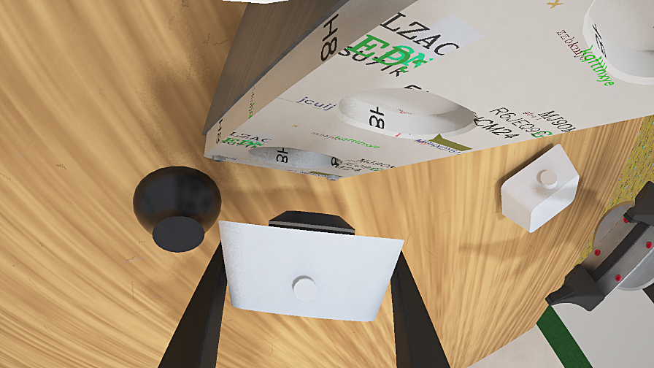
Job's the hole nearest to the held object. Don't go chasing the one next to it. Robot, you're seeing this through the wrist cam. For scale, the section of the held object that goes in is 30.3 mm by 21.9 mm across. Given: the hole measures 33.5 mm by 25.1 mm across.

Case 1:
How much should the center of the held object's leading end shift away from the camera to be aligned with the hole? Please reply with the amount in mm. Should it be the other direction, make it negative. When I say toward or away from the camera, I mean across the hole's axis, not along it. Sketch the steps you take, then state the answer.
Leading end at (313, 214), hole at (294, 158)
Gap along the axis ≈ 19.1 mm
Pushed straight in, it lands at (316, 160)
Its miss has a component of 0.3 px away from the camera
Scale that way ≈ 0.62 px/mm
Offset = 0.3 / 0.62 = 0.5 mm
=> -0.5

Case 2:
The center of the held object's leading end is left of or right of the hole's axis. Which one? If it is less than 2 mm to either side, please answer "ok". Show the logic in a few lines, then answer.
Leading end at (313, 214), hole at (294, 158)
Gap along the axis ≈ 19.1 mm
Pushed straight in, it lands at (316, 160)
Its miss has a component of 22.7 px right
Scale that way ≈ 2.8 px/mm
Offset = 22.7 / 2.8 = 8.1 mm
=> right

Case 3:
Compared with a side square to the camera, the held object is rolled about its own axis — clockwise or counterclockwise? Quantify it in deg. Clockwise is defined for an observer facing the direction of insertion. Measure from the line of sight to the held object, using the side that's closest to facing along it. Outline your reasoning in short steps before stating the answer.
Across its leading end, its midline runs from (286, 211) to (340, 216)
Square to the camera, that would run from (286, 211) to (340, 216)
So it's rolled about 0°
=> 0°

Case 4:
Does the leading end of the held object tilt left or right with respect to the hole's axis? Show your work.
Leading end at (313, 214)
30 mm back along its center line: (304, 298)
If it were straight, that would be at (307, 299)
The difference has a component of 3.4 px left
At about 2.87 px/mm, that's 3.4 / 2.87 = 1.2 mm
Its rear end leans asin(1.2 / 30) = 2° that way, so its leading end points right
=> right

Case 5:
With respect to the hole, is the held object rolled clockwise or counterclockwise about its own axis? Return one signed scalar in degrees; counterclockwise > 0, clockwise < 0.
29

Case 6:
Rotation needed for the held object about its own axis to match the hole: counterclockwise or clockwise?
clockwise
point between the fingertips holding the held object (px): (310, 242)
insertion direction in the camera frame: [0.06, -0.99, 0.16]
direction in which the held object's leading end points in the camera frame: [0.10, -0.98, 0.16]
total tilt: 2°
